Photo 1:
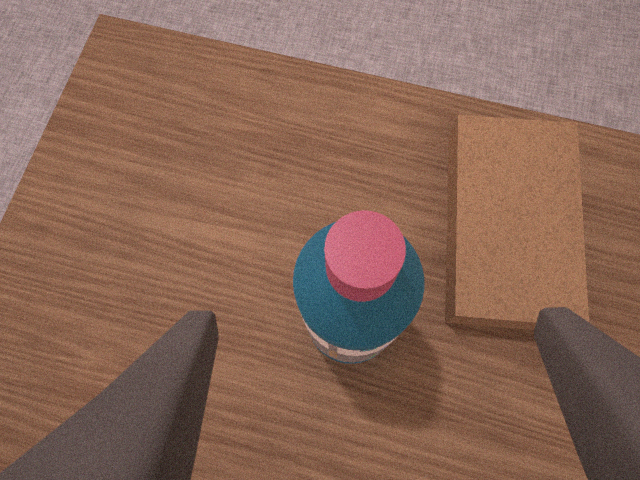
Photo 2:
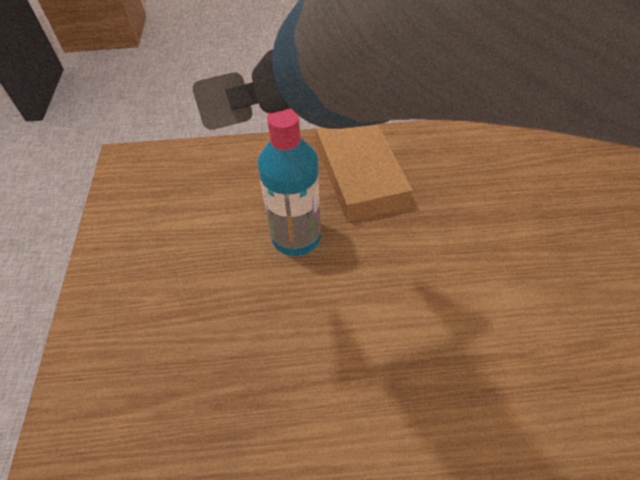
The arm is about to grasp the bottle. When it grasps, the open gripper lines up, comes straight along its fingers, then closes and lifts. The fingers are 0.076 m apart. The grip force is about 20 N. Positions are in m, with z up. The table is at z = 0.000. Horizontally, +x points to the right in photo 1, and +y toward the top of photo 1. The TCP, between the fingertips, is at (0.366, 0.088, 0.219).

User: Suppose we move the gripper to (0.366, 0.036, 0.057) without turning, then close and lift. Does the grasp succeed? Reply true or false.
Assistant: false
